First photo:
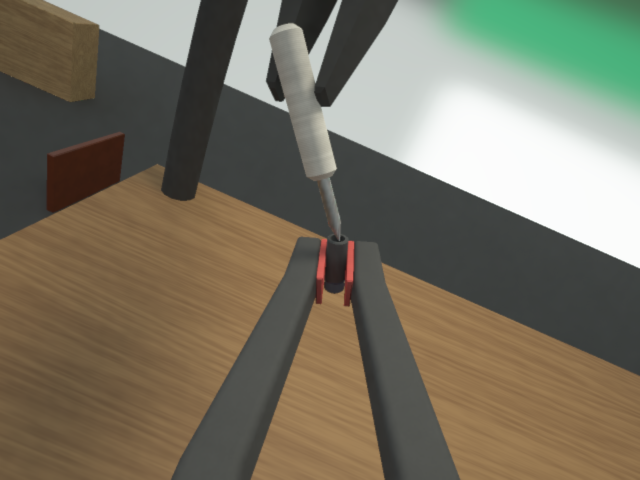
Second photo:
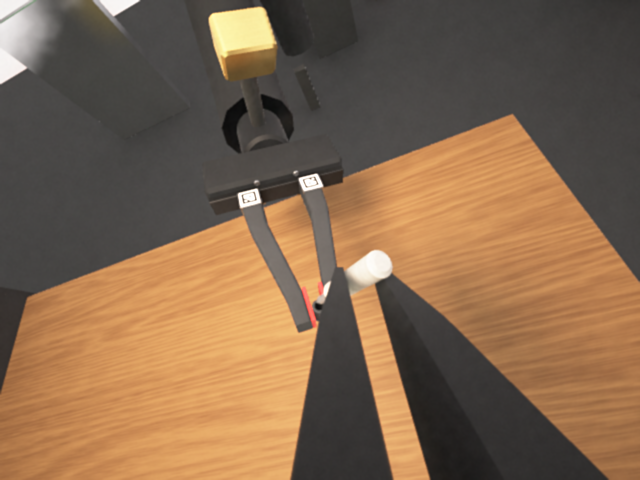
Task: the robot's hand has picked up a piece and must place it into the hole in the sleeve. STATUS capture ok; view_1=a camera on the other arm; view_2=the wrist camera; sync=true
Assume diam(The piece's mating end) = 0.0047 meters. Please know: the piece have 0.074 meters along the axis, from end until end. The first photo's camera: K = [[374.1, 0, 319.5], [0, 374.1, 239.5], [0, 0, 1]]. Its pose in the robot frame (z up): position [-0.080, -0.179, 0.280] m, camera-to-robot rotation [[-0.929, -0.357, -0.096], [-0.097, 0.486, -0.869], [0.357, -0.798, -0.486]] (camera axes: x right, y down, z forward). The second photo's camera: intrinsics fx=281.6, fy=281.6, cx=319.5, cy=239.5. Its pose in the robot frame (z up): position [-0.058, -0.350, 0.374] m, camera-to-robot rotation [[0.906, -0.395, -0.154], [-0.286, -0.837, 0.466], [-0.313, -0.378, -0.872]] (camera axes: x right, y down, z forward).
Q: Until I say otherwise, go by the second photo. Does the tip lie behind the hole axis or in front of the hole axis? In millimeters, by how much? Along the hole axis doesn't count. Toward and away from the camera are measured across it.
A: behind, 2 mm
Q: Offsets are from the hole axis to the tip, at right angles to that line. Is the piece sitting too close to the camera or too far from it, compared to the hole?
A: Too far
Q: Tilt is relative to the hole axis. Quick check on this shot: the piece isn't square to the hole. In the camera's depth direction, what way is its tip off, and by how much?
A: Away from the camera, 6°
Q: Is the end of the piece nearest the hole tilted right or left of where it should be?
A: left
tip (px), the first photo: (339, 240)
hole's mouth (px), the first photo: (337, 238)
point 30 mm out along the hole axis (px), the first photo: (343, 161)
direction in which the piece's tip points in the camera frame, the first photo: [0.25, 0.92, 0.29]
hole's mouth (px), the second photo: (319, 305)
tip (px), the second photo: (316, 302)
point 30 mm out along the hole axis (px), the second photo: (318, 289)
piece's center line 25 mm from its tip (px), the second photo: (332, 292)
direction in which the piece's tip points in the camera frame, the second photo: [-0.34, 0.39, 0.86]
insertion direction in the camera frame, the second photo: [0.01, 0.48, 0.88]
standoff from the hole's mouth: 0 mm
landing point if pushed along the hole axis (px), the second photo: (316, 302)
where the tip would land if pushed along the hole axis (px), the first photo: (339, 241)
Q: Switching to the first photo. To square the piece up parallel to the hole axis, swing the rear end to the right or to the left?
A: right
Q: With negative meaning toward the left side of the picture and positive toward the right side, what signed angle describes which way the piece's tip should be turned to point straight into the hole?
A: -18°
